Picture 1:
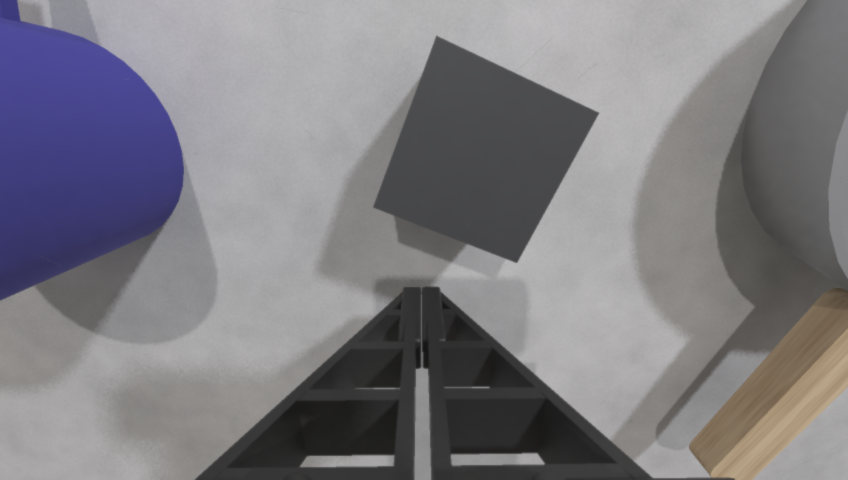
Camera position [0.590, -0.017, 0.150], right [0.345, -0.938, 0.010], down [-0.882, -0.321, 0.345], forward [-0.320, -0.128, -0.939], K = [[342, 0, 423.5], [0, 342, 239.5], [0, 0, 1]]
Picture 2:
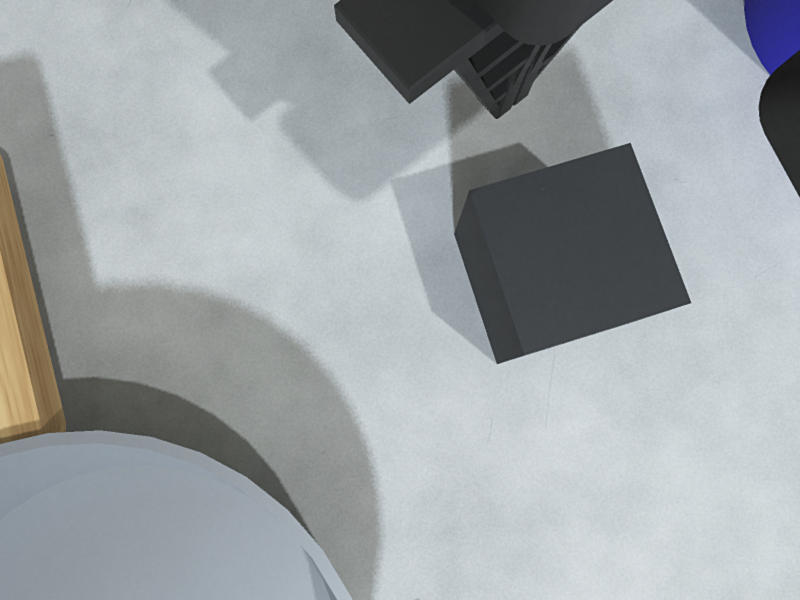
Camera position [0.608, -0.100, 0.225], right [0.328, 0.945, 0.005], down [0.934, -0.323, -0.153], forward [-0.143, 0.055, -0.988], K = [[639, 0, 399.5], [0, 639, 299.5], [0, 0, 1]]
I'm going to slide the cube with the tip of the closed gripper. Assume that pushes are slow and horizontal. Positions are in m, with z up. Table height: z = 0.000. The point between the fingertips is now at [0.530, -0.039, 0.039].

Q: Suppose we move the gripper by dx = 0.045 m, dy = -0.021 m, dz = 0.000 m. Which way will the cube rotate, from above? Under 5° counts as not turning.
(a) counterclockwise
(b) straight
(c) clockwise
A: a

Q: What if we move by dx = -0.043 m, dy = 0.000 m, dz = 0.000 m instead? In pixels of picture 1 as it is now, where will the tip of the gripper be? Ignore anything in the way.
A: [385, 386]

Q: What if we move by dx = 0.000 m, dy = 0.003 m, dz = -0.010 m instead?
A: [413, 283]

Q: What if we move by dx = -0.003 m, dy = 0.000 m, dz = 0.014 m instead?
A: [417, 328]

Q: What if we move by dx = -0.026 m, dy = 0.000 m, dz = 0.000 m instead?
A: [398, 353]

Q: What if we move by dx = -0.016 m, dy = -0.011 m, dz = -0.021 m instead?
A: [433, 311]

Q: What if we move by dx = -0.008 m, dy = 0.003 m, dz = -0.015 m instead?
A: [408, 294]

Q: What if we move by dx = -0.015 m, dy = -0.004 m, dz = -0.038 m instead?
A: [417, 288]
